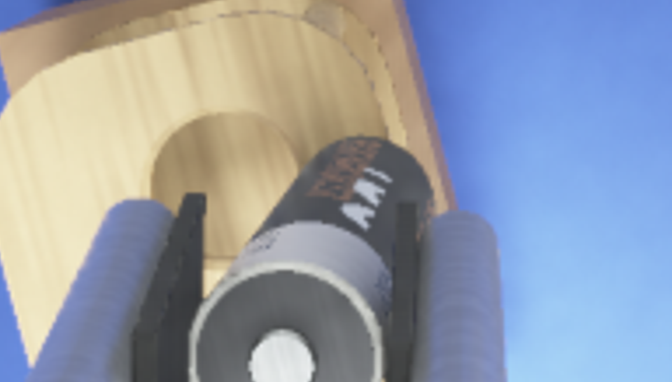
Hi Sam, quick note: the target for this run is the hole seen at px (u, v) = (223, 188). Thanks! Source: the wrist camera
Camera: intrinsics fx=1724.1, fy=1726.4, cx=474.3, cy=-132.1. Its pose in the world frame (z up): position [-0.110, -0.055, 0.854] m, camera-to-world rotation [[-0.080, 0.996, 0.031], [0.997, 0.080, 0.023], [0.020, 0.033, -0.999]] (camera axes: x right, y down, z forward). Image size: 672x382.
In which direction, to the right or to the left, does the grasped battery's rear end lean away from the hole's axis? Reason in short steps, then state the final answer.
Leading end at (364, 206)
50 mm back along its center line: (284, 361)
If it were straight, that would be at (333, 366)
The difference has a component of 49.1 px to the left
At about 14.1 px/mm, that's 49.1 / 14.1 = 3.5 mm
Its rear end leans asin(3.5 / 50) = 4° that way, so its leading end points to the right
=> left

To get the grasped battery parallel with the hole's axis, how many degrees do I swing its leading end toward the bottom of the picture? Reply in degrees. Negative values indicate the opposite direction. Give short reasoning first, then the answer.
Leading end at (364, 206)
50 mm back along its center line: (284, 361)
If it were straight, that would be at (333, 366)
The difference has a component of 5.6 px toward the top of the picture
At about 13.95 px/mm, that's 5.6 / 13.95 = 0.4 mm
Its rear end leans asin(0.4 / 50) = 0° that way
=> 0

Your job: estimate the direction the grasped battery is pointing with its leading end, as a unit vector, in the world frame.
[0.00, 0.07, -1.00]

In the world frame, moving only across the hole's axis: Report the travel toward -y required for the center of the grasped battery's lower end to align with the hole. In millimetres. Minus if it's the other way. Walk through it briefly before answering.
Move to the right ≈ -14.1 mm, along [-0.08, 1.00, 0.00]
Move toward the bottom of the picture ≈ -1.6 mm, along [1.00, 0.08, 0.00]
y: -14.1 × 1.0 + -1.6 × 0.08 = -14.2 mm
=> 14.2

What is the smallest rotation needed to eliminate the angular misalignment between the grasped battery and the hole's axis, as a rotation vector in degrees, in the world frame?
[-4, 0, 0]

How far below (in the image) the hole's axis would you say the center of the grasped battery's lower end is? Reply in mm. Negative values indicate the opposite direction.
1.6
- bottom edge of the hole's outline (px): (223, 263)
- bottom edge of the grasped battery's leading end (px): (364, 277)
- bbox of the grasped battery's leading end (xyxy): [294, 135, 434, 276]
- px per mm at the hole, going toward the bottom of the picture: 9.9

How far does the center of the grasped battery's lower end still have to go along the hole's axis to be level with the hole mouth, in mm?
Hard to tell from nearly end-on: about 0 to 12 mm. A side view would help.
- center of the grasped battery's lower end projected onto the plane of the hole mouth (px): (364, 204)
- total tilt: 4°
